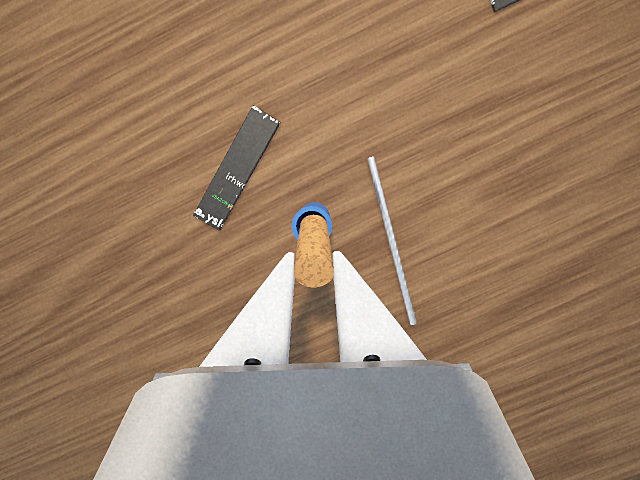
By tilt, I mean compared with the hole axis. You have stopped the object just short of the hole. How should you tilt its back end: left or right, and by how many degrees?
Left, 2°
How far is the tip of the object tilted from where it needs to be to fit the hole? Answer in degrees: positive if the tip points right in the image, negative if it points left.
-2°
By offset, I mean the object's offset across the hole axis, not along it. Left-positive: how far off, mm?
-1 mm
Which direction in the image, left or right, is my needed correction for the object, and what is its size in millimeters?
Left, 1 mm
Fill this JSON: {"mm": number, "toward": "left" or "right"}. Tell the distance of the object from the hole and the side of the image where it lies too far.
{"mm": 1, "toward": "right"}
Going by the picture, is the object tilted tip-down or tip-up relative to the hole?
tip-up
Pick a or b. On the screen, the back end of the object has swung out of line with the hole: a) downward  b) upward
a
